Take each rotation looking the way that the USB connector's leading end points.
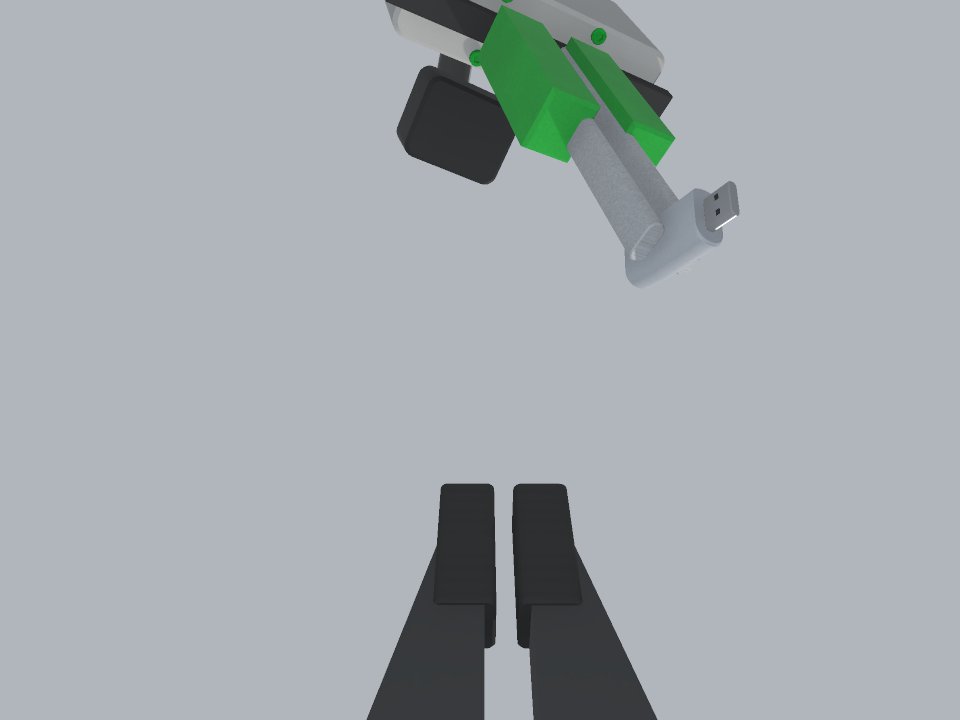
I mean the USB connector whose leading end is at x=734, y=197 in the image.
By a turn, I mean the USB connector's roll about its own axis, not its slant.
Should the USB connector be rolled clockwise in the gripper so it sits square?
Yes

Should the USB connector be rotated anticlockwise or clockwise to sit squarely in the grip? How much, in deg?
4° clockwise
